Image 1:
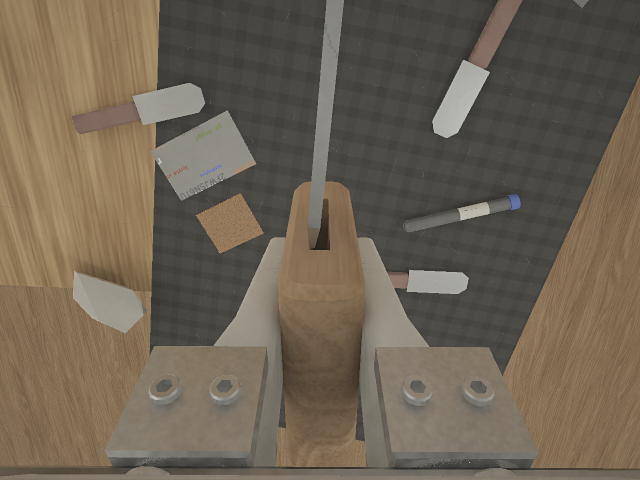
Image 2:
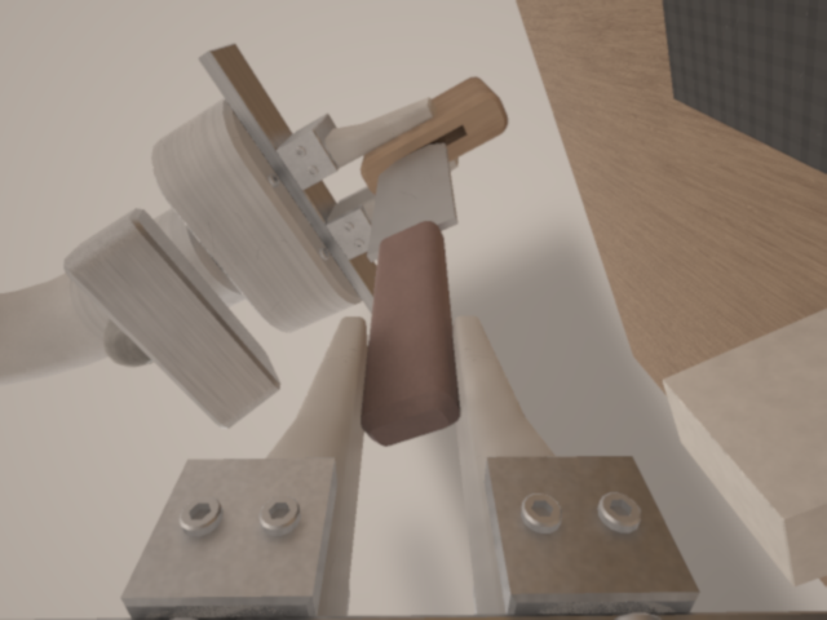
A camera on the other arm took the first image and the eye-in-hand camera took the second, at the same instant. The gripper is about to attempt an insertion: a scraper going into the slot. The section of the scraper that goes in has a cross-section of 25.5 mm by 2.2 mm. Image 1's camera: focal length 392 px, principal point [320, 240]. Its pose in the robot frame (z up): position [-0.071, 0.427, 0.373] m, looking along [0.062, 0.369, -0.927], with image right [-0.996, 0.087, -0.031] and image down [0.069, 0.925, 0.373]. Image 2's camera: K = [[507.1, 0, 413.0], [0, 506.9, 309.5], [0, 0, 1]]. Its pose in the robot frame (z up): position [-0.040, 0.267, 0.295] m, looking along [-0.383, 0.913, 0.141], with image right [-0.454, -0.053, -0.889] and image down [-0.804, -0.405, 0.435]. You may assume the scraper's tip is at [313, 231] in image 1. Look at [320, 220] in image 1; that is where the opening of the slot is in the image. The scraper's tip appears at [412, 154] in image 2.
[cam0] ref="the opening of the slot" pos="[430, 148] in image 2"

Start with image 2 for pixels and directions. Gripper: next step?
Swing the scraper's back end 6° up in the image, pivoting on its tip. Shift the scraper 6 mm right and 2 mm up in the image. Then guide it straight in.
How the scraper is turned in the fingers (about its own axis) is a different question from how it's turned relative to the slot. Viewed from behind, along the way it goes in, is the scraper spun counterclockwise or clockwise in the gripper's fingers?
counterclockwise
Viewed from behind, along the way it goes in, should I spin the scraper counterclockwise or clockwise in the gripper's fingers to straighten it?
clockwise
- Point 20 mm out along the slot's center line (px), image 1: [320, 130]
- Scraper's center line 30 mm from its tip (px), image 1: [327, 78]
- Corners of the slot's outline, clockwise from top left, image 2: [394, 161], [462, 124], [467, 134], [399, 171]
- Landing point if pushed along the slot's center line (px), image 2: [412, 153]
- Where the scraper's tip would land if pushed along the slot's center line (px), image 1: [313, 234]
